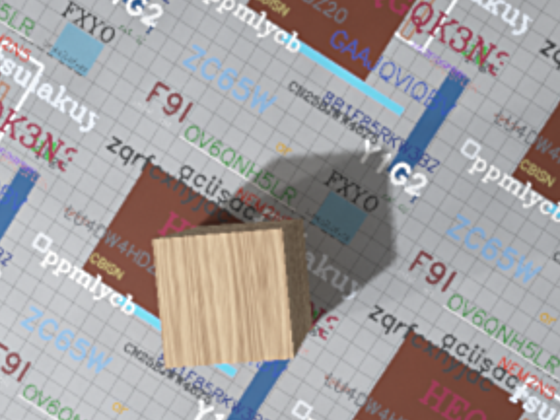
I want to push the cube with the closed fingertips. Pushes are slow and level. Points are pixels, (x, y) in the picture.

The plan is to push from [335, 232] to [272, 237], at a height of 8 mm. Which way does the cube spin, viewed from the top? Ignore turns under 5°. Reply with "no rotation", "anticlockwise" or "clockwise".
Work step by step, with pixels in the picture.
In the picture, it goes mostly left.
The center of mass is at [240, 286]. Projected to the push's height, it's at [250, 279].
The push's line passes above the center of mass.
Pushing left, above the center of mass, turns it counterclockwise.
Answer: anticlockwise
